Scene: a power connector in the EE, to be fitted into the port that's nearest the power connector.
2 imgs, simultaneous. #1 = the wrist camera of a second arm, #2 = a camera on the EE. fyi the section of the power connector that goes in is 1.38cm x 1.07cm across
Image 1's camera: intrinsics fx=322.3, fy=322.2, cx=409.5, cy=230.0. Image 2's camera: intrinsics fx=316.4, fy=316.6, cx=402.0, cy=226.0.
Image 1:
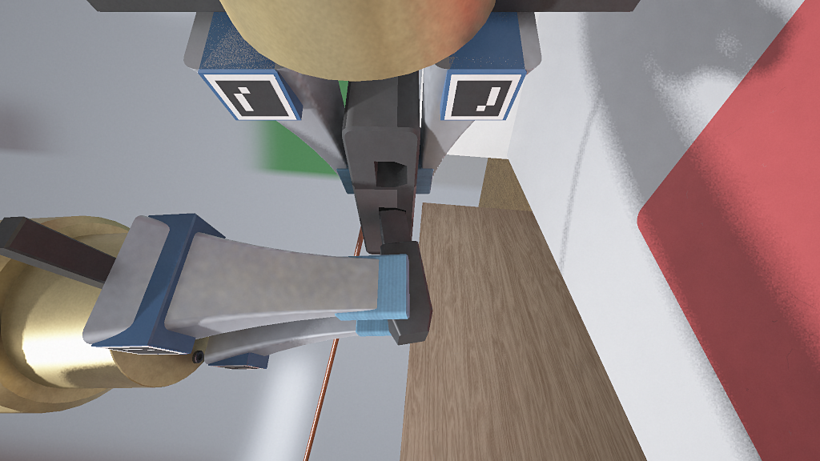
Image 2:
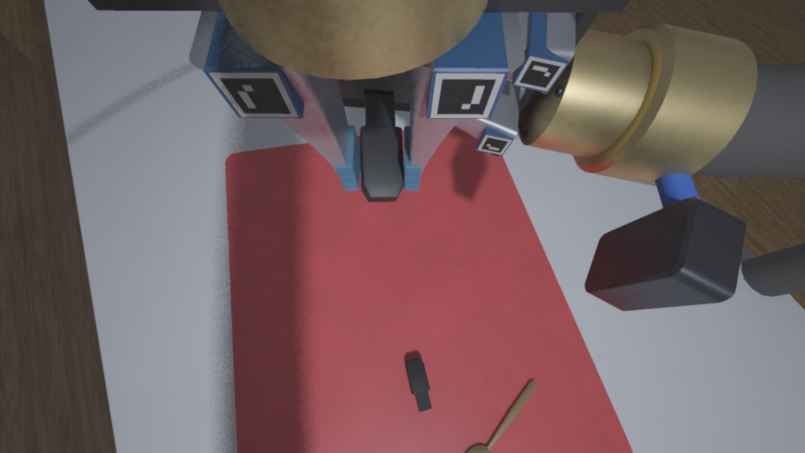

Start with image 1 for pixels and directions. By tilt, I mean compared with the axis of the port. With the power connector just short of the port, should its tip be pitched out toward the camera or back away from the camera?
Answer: Out toward the camera

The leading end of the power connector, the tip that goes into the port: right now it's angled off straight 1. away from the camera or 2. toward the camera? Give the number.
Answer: 1

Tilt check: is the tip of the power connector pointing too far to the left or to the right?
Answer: left
